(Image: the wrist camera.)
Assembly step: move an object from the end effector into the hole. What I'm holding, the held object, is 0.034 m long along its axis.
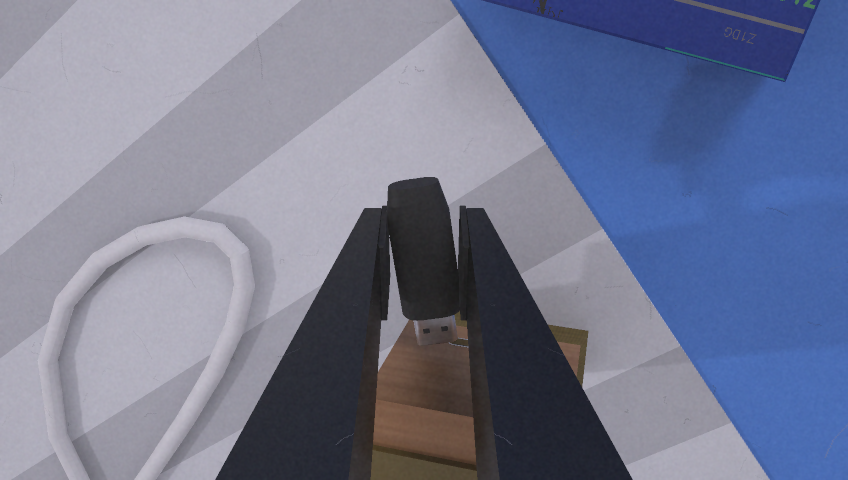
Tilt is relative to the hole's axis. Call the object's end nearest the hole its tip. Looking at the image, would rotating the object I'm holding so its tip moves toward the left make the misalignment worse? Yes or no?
No
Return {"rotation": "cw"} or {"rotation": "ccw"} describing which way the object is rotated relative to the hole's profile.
{"rotation": "ccw"}
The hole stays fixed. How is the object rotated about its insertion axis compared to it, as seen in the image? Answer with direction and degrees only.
counterclockwise 14.6 degrees
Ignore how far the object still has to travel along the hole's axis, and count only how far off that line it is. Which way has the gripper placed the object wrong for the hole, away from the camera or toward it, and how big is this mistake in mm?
Toward the camera, 5 mm.
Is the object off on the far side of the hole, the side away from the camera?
No
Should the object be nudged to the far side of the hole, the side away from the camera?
Yes
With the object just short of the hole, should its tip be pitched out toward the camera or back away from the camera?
Back away from the camera
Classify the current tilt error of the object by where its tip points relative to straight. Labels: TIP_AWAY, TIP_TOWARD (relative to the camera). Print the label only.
TIP_TOWARD
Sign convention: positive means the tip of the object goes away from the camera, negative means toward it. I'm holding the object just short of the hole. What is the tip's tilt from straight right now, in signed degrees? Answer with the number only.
-1.6
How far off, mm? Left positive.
6 mm
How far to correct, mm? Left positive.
-6 mm
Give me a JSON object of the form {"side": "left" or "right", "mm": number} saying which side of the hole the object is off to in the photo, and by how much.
{"side": "left", "mm": 6}
